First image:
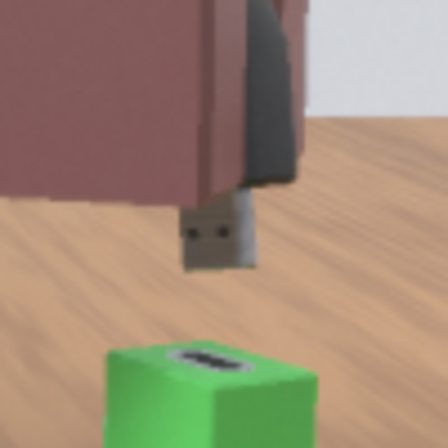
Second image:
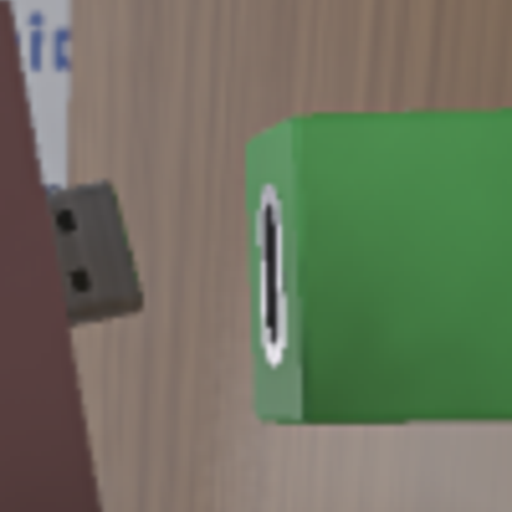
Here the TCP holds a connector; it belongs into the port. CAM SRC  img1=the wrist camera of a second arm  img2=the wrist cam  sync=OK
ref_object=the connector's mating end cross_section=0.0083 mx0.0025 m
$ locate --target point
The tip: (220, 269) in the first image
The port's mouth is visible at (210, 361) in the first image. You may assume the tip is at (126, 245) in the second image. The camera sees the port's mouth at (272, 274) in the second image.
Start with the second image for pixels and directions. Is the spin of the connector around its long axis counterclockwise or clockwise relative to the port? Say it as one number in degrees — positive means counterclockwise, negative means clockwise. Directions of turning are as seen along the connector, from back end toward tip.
12

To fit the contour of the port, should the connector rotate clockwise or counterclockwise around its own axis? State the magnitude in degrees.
clockwise, 12 degrees
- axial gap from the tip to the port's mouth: 8.6 mm

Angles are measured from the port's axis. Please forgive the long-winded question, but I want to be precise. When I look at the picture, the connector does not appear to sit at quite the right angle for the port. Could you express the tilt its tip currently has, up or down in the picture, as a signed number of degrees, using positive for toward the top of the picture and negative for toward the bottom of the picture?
+11°
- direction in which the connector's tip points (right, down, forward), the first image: [0.07, 1.00, 0.05]
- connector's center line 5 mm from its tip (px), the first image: (216, 213)
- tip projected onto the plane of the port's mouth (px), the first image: (218, 365)

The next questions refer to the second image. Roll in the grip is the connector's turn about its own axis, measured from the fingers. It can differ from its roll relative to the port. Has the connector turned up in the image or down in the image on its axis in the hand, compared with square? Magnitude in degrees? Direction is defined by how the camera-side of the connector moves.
down, 29 degrees
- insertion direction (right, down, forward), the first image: [-0.04, 0.98, 0.19]

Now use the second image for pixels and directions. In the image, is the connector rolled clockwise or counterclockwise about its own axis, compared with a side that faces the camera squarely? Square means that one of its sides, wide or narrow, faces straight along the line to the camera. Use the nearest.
counterclockwise
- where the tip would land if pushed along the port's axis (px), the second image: (272, 241)
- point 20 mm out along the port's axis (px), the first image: (215, 138)

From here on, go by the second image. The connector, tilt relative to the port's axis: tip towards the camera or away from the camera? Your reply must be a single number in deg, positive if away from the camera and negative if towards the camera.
0

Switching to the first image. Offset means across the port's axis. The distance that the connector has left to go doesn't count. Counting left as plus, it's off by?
-0.7 mm

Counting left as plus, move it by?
0.7 mm
